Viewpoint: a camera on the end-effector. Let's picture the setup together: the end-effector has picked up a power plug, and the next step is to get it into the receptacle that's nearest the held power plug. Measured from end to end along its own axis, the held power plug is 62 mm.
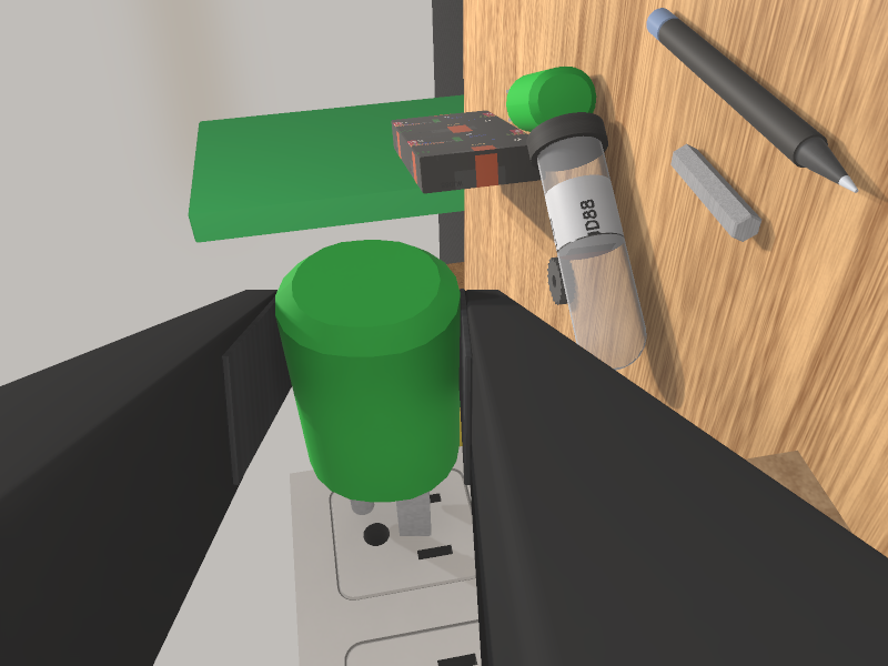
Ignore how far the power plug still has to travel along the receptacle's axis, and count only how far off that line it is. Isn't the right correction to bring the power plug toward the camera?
Yes
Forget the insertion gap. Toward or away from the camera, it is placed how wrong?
Too far away from the camera
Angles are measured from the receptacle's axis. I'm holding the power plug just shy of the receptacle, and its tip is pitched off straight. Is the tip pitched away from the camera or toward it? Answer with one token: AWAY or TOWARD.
AWAY
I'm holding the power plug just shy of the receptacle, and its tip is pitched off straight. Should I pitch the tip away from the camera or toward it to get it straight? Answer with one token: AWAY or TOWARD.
TOWARD
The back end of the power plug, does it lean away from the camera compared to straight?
No
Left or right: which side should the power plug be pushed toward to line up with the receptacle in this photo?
right
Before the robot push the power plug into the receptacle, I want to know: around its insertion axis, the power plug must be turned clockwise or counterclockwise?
Counterclockwise
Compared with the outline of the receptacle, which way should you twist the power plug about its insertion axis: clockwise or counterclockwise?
Twist it counterclockwise.
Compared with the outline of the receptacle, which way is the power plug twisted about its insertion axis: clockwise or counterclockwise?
It's twisted clockwise.
